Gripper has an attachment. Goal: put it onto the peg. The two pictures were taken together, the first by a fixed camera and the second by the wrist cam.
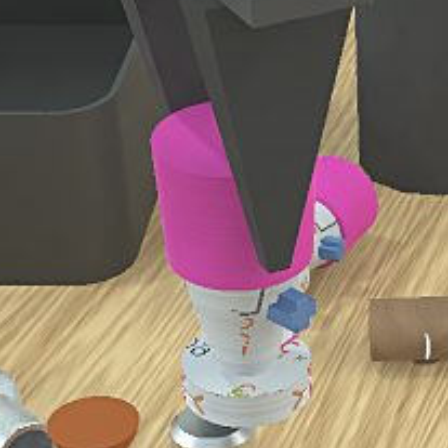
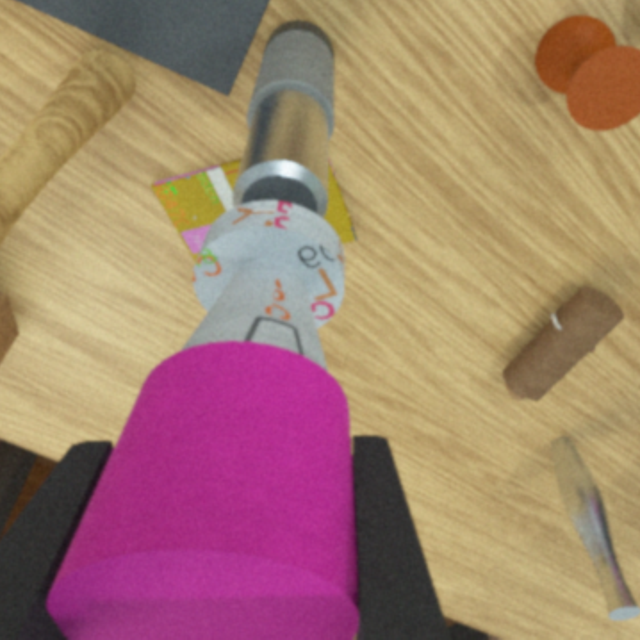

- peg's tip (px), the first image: (212, 418)
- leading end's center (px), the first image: (247, 389)
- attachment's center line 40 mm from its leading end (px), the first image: (239, 235)
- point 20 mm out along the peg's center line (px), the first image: (205, 343)
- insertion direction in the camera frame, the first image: [0.03, 0.82, 0.57]
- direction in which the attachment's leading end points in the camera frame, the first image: [0.01, 0.80, 0.59]
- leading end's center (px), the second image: (274, 258)
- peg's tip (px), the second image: (279, 207)
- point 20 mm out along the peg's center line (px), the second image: (270, 272)
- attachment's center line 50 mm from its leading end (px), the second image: (229, 504)
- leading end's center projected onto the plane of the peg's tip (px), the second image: (276, 241)
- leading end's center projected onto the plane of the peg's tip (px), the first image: (249, 410)

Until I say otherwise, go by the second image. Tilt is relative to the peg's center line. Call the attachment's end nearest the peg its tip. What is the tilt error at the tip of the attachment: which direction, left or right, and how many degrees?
Right, 2°

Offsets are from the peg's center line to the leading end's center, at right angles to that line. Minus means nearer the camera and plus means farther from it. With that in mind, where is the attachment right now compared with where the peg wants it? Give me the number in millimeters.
+8.7 mm

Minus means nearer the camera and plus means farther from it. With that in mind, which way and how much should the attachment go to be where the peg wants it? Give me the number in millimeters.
-8.7 mm
